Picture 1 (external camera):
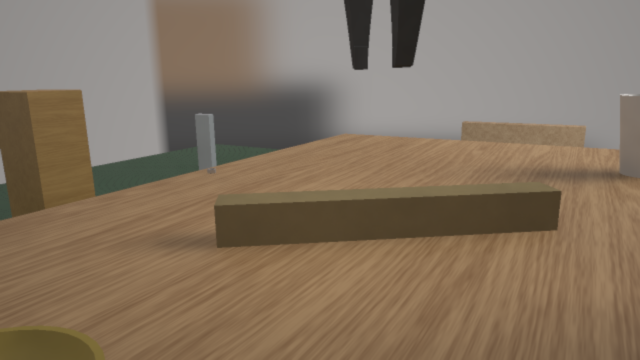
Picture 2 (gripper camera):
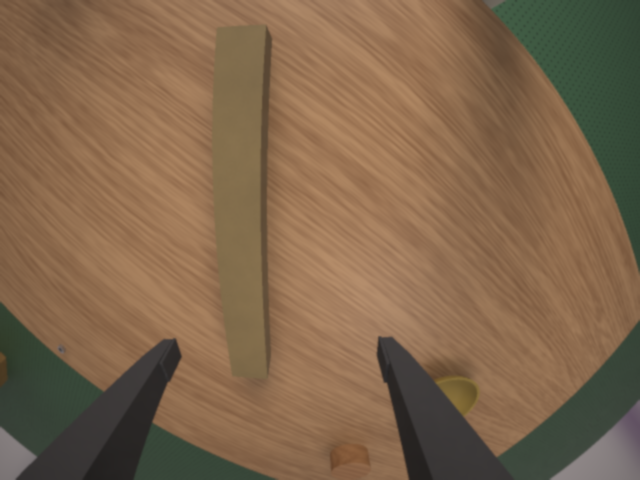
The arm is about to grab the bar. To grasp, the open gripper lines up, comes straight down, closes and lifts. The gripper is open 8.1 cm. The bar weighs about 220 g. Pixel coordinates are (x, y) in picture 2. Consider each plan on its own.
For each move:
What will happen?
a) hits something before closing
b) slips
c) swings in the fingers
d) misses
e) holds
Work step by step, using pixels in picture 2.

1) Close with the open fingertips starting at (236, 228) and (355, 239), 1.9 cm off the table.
Way in: a finger hits the bar at (231, 241).
Answer: a

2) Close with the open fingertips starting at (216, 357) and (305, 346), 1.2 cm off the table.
Way in: clear.
The fingers overlap it by 1.9 cm from their tips.
Width at the pads: 3.2 cm
Once gripped, the pads press on it about 10° from head-on.
Weight: about 220 g
Center of mass: (242, 223), 11.8 cm horizontally from the middle of where it's gripped
That's more twist than the pads can resist.
Answer: c
